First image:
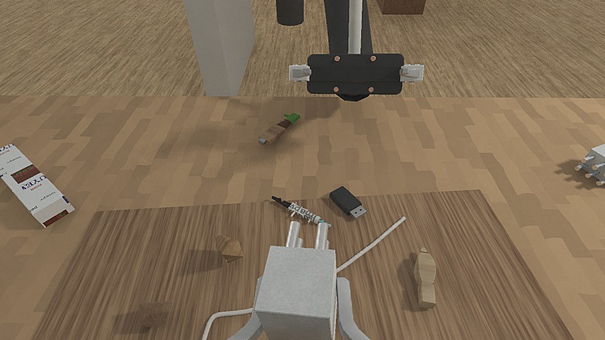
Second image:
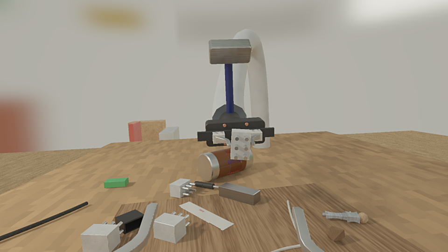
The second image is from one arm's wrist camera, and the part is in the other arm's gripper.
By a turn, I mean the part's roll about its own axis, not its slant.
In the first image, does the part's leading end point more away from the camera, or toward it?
Away
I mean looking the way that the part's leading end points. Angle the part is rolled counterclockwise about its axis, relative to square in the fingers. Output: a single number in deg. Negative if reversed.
+6
